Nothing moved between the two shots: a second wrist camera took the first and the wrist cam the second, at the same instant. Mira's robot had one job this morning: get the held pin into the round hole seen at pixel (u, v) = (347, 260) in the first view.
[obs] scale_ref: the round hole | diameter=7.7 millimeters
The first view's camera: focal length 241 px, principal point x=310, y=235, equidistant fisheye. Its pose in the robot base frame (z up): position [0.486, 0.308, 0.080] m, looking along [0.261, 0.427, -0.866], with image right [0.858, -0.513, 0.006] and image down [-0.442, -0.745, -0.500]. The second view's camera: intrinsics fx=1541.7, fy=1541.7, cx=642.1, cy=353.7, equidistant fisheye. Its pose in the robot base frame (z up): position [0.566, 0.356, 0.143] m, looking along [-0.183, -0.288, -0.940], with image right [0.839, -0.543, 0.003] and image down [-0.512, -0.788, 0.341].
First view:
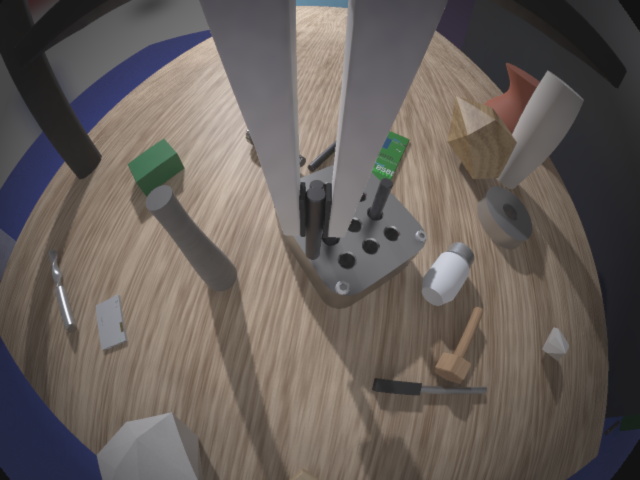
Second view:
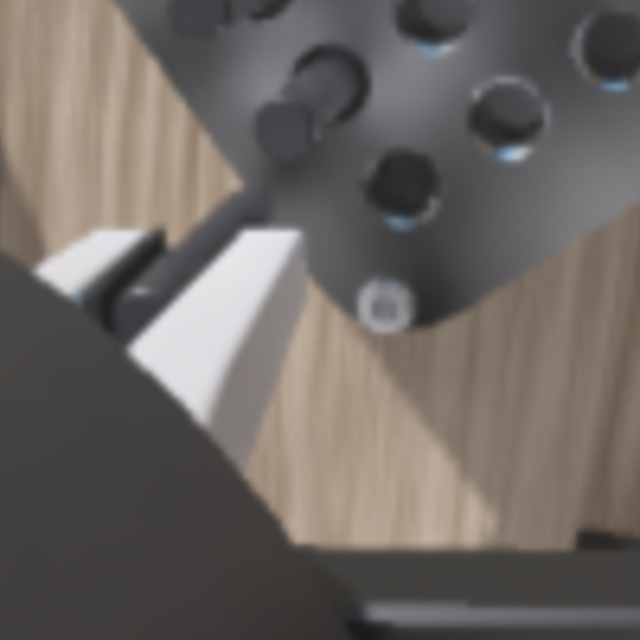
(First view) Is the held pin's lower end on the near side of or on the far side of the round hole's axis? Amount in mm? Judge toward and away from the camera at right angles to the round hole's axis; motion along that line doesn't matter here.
near side, 3.7 mm
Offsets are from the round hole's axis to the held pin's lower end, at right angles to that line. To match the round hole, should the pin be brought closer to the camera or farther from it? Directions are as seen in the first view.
Farther
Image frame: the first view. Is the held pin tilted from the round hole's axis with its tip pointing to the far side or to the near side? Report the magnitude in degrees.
near side, 1°
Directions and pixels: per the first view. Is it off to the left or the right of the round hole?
left
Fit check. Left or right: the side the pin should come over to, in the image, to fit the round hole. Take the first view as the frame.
Right
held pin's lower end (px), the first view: x=312, y=253
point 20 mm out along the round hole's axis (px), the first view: x=354, y=238
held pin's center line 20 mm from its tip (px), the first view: x=314, y=227
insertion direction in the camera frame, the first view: [-0.01, 0.50, 0.87]
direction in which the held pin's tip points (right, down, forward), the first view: [-0.02, 0.52, 0.86]
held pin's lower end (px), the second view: x=246, y=215
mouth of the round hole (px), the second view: x=403, y=187
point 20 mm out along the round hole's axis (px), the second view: x=373, y=236
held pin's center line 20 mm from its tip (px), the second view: x=198, y=266
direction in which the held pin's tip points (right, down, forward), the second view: [-0.01, -0.32, 0.95]
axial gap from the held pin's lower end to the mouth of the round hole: 7.6 mm
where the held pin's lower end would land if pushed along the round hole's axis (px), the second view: x=263, y=197
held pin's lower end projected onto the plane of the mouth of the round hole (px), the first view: x=312, y=261
